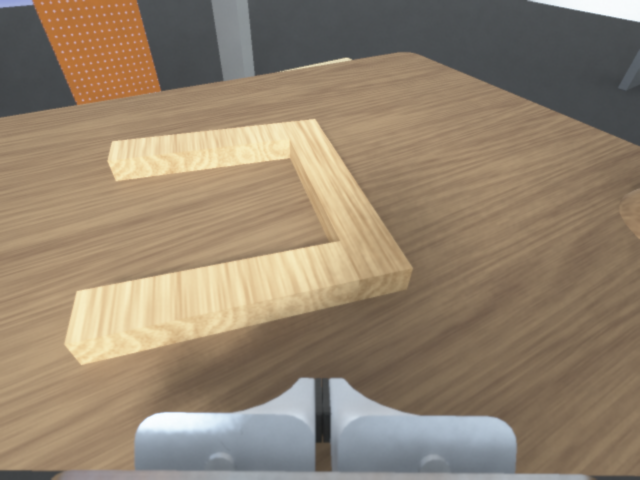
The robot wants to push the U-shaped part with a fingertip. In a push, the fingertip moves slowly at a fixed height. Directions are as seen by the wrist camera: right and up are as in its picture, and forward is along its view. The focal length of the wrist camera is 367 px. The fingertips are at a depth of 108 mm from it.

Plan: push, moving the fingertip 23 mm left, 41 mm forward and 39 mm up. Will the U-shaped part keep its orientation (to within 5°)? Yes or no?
Yes

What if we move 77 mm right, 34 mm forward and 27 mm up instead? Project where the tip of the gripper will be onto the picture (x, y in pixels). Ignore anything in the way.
(521, 283)
